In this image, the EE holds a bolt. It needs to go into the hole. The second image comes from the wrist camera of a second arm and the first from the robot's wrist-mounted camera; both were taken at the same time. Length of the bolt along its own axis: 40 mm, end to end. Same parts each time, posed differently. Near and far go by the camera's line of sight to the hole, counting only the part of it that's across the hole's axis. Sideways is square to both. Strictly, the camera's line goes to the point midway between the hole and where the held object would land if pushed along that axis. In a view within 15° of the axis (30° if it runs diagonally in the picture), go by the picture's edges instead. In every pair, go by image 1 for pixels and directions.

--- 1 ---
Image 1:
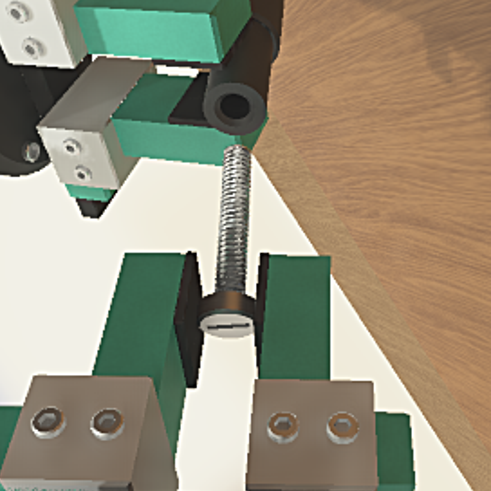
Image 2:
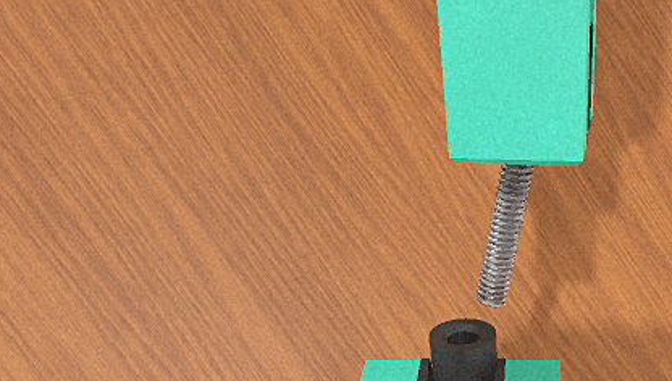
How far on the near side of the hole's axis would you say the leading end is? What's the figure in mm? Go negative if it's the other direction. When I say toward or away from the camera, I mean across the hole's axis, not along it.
-5.4

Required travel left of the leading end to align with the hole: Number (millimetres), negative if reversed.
+2.0

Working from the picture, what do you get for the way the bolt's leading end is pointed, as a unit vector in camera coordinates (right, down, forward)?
[-0.01, -0.86, 0.51]

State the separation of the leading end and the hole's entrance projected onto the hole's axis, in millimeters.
7.1 mm

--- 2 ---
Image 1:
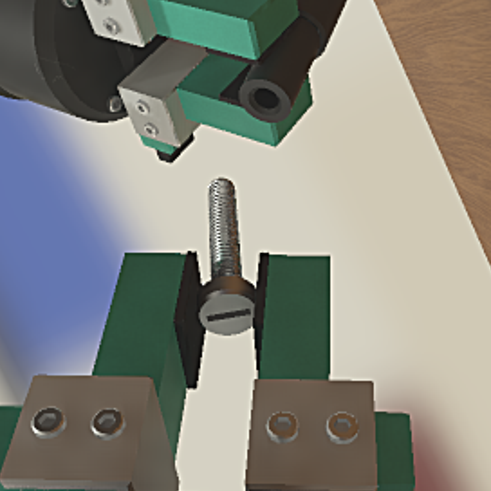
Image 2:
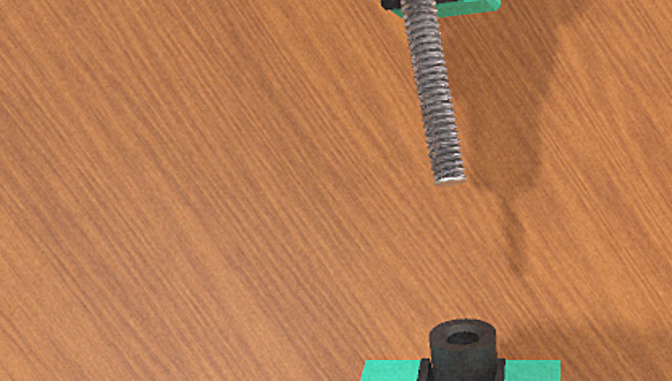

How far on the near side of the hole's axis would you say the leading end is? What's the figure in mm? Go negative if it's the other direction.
0.0

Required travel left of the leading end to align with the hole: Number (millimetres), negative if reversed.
0.0

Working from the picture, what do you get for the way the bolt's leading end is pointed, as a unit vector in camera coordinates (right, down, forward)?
[-0.13, -0.64, 0.76]

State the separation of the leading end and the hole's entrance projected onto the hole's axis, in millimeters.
29.7 mm

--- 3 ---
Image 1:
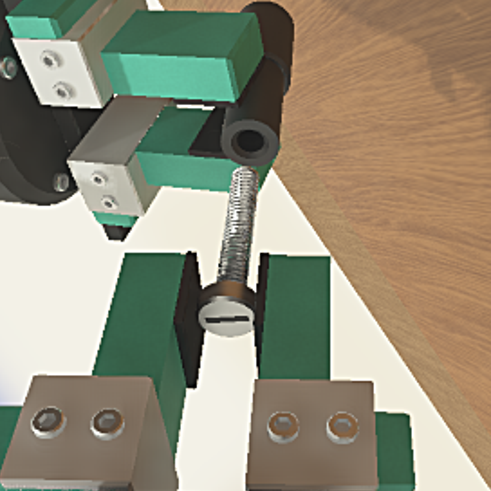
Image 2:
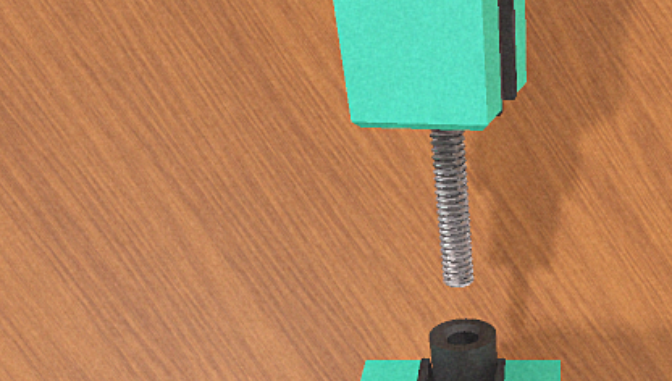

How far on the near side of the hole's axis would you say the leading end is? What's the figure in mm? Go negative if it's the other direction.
0.0

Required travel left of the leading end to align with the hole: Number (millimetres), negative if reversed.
0.0

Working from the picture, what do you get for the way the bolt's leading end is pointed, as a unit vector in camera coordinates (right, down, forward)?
[0.02, -0.72, 0.69]

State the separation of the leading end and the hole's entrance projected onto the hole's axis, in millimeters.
11.2 mm
